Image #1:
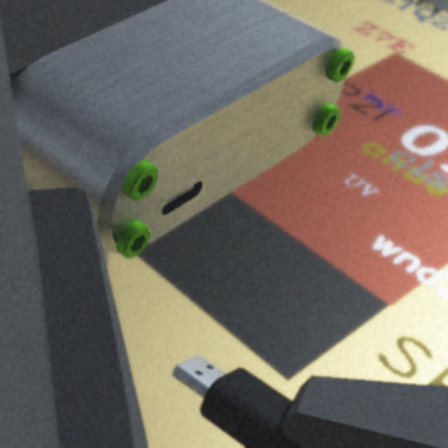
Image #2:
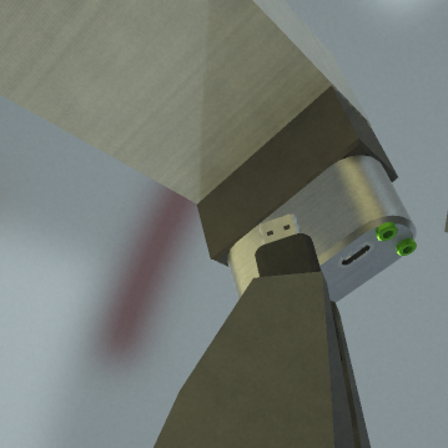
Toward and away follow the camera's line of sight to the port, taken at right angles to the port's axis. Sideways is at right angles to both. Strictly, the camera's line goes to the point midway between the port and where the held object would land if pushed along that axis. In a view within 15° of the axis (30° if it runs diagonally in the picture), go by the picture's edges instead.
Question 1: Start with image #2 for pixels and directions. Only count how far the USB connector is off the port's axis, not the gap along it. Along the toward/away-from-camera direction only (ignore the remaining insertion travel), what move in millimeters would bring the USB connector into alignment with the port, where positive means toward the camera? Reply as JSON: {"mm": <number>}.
{"mm": -30.0}
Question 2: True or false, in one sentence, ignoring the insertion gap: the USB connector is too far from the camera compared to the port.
False, it is not too far from the camera.
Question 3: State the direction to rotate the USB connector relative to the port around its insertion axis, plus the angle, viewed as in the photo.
counterclockwise, 23.6°
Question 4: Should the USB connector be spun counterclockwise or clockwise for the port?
Counterclockwise
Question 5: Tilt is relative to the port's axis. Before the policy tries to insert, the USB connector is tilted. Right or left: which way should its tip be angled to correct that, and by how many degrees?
Left, 4.5 degrees
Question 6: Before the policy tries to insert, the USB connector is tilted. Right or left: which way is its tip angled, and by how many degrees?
Right, 4.5 degrees
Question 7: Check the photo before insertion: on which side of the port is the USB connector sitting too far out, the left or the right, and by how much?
The left, 14.0 mm
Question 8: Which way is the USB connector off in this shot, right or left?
It's off to the left.
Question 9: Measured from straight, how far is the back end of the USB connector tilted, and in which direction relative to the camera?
2.4°, away from the camera
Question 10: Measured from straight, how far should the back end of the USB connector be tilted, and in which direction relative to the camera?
2.4°, toward the camera
